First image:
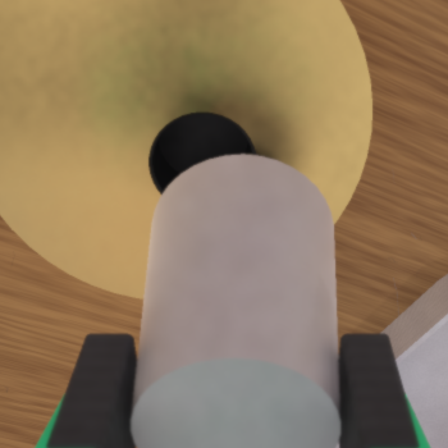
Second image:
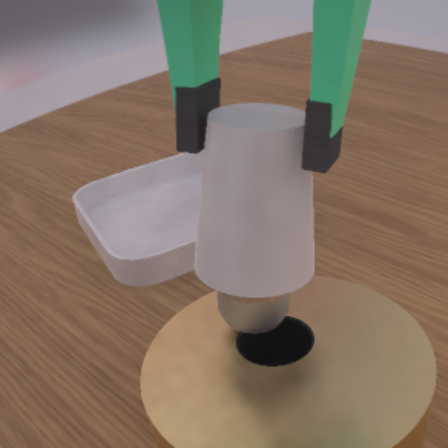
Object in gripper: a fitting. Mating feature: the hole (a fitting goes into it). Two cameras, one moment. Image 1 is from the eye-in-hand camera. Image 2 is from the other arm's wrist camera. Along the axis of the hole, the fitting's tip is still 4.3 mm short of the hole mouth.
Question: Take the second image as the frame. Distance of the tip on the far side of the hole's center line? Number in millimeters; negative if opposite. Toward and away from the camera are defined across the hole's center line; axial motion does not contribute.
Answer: +10.9

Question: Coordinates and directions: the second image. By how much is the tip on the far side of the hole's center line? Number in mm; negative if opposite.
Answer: +10.9

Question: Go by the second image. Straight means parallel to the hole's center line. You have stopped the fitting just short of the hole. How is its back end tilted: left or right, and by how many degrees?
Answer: Right, 6°

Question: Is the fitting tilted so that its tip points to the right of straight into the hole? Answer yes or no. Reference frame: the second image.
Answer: no

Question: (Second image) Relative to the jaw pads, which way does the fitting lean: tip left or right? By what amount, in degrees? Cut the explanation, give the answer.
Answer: 0 degrees

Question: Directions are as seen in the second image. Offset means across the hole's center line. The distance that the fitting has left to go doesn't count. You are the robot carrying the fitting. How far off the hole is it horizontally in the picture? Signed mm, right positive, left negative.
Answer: -7.8 mm

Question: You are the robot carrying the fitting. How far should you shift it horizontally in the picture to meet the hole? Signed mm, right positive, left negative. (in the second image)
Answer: +7.8 mm

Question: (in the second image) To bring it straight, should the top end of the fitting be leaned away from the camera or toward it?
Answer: Lean it 2 degrees toward the camera.

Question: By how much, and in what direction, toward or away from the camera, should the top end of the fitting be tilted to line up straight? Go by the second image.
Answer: 2° toward the camera
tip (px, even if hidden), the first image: (244, 191)
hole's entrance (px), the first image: (203, 164)
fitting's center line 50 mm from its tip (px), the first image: (240, 304)
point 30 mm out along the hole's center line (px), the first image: (203, 210)
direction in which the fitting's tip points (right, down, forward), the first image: [0.00, -0.54, 0.84]
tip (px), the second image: (253, 315)
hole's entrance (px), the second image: (275, 339)
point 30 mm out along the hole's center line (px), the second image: (269, 276)
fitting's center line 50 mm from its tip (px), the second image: (256, 202)
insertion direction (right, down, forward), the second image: [0.05, 0.75, 0.66]
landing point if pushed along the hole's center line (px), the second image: (254, 324)
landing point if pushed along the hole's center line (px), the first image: (243, 185)
